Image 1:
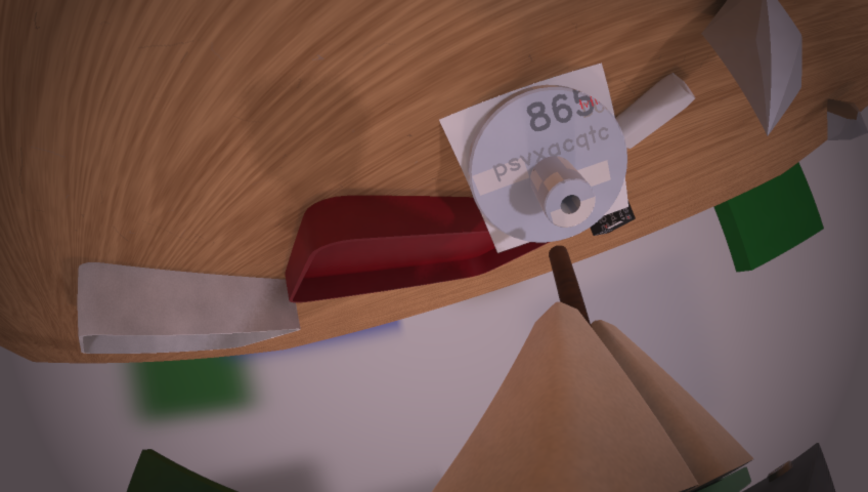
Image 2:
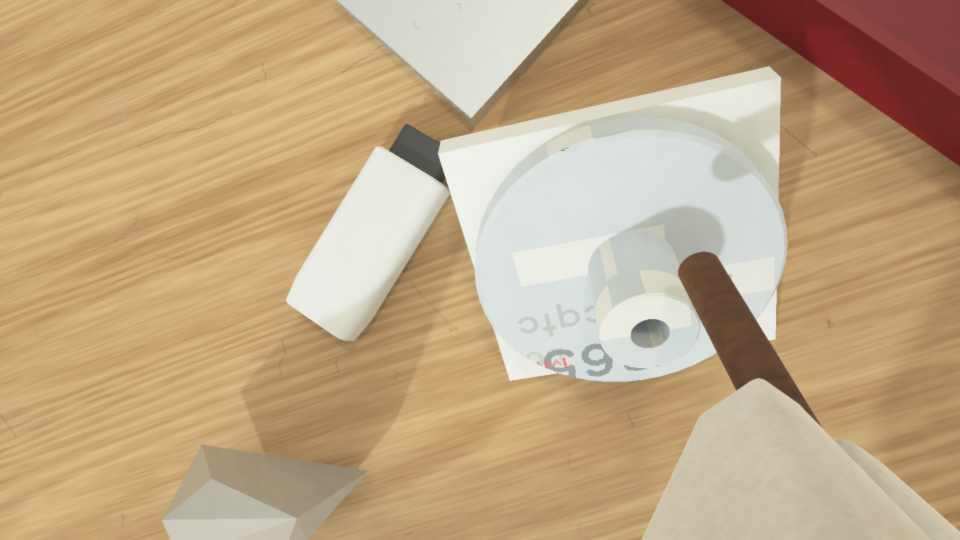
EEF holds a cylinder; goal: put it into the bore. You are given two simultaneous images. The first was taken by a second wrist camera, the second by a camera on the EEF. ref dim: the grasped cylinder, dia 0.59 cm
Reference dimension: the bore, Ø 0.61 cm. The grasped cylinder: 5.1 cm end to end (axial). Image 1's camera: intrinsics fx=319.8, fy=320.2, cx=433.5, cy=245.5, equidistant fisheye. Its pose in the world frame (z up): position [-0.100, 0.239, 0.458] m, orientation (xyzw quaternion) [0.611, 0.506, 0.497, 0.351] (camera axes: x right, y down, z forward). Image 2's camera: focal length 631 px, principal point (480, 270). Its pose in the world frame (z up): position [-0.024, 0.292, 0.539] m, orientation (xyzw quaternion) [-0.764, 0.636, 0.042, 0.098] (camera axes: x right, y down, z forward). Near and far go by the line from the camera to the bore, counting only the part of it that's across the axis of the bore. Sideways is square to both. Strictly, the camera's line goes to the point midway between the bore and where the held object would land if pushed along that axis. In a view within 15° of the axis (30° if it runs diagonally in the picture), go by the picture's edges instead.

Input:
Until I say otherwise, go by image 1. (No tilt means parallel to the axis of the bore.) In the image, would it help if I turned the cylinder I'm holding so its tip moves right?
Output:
No
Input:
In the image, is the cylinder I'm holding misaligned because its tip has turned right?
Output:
Yes
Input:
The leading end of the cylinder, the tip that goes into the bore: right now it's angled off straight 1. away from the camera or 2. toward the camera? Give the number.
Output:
1
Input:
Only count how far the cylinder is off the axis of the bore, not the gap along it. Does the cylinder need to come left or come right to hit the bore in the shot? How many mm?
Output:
Right, 10.1 mm
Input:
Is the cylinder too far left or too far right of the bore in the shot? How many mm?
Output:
Left, 10.1 mm
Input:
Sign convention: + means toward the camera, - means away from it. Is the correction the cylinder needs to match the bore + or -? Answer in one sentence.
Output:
The correction is +.
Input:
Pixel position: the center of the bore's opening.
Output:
(570, 204)
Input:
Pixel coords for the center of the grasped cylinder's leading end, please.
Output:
(558, 253)
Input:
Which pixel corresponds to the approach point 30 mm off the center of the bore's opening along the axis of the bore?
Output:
(613, 274)
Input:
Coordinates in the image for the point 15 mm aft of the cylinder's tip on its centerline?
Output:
(568, 287)
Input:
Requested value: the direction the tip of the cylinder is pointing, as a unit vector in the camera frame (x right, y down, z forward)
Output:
[0.13, -0.57, 0.81]
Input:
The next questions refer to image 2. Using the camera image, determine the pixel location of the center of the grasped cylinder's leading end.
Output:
(698, 268)
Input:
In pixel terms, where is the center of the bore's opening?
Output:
(650, 333)
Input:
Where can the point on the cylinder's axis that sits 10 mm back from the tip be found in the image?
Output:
(725, 315)
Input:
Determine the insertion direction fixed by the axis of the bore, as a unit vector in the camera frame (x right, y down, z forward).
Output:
[0.03, -0.58, 0.81]
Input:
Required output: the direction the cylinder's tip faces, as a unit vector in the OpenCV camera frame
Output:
[-0.06, -0.60, 0.80]
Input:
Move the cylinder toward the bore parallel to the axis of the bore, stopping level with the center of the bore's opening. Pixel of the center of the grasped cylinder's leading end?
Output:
(694, 258)
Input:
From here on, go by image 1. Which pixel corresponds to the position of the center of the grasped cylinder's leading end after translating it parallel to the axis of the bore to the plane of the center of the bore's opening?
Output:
(555, 248)
